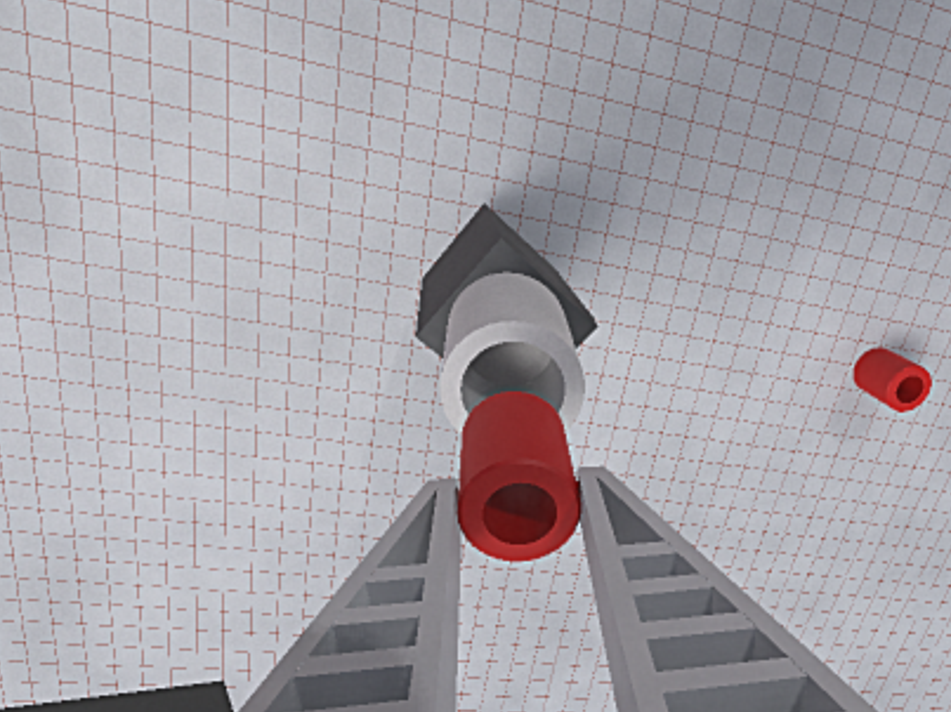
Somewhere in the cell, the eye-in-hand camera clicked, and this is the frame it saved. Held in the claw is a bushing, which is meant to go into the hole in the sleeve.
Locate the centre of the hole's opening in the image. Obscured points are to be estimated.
[513, 391]
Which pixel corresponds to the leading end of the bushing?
[513, 438]
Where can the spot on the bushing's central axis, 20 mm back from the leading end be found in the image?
[518, 499]
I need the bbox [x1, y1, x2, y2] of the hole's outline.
[460, 341, 564, 437]
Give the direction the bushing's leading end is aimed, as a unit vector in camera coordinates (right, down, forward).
[-0.12, -0.50, 0.86]
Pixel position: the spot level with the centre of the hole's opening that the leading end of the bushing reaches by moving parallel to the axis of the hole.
[510, 394]
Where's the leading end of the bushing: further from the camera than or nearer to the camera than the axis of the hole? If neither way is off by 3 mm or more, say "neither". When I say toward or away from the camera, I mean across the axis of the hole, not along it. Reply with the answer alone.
neither
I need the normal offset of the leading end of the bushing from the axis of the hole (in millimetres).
1.0 mm
